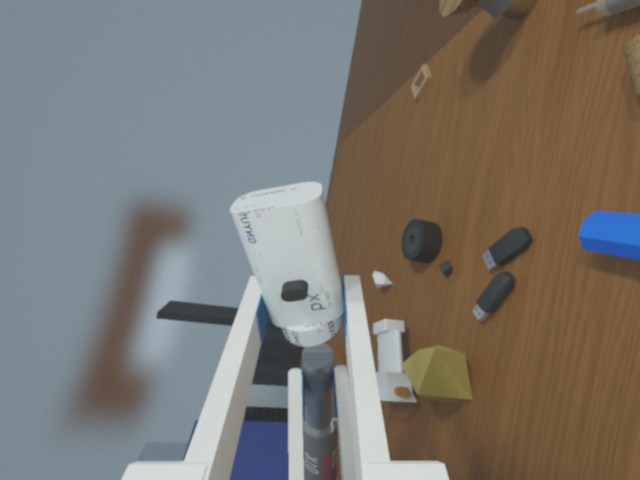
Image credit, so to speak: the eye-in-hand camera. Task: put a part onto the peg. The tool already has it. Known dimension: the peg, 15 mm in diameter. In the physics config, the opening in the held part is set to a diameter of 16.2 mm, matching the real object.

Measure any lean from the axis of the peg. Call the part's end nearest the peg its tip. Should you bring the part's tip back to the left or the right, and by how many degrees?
The left, 10°
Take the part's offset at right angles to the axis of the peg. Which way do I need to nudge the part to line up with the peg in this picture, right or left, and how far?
Right, 1.9 mm
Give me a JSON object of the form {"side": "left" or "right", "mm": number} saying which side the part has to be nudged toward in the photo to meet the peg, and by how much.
{"side": "right", "mm": 1.9}
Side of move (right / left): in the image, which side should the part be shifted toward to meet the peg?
Right
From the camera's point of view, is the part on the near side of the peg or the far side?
The near side.
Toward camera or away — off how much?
7.0 mm toward the camera.
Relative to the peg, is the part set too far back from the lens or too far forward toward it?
Too far forward toward the lens, 7.0 mm.
